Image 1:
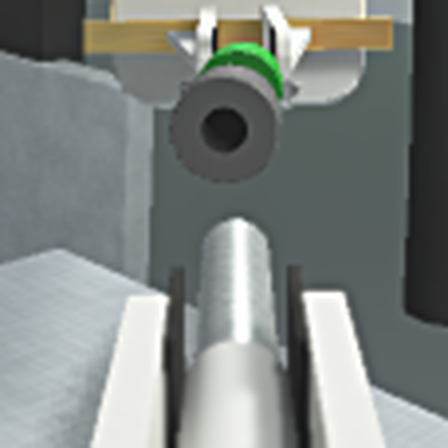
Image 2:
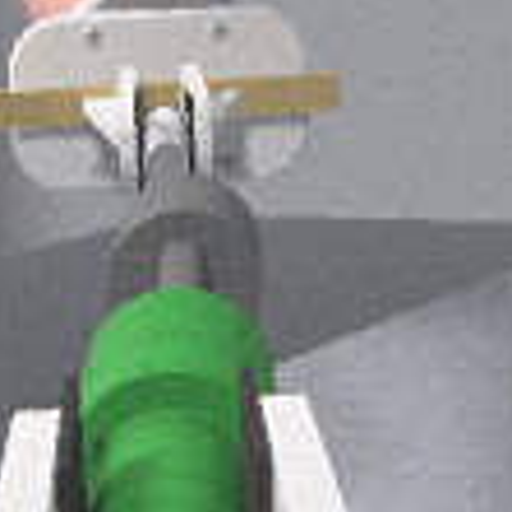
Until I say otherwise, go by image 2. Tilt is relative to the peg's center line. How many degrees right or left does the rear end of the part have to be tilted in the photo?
3° right.

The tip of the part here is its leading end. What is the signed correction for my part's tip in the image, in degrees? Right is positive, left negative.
-3°

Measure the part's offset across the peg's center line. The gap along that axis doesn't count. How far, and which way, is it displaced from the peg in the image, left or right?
2 mm right

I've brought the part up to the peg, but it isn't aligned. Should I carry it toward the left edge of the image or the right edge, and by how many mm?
The left edge, 2 mm

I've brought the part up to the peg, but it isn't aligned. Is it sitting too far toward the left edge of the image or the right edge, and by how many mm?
The right edge, 2 mm

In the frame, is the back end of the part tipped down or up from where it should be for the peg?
down

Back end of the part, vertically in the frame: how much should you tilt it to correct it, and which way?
6°, up

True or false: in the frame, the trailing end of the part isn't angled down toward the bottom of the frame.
False

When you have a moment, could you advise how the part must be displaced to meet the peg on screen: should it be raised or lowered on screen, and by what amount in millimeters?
Raised, 2 mm
